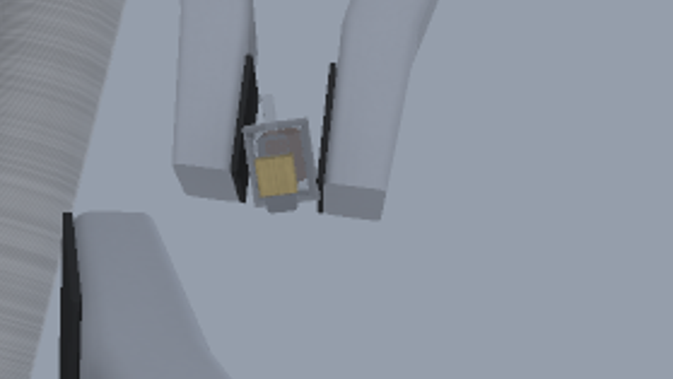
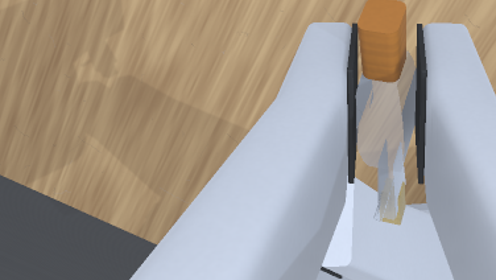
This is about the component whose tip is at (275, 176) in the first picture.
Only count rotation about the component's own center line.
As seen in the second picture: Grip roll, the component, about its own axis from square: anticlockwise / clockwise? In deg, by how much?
14.7 deg clockwise

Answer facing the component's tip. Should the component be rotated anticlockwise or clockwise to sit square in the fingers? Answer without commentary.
clockwise

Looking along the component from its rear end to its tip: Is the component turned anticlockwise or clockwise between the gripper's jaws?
clockwise

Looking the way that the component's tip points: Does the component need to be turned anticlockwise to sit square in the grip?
yes
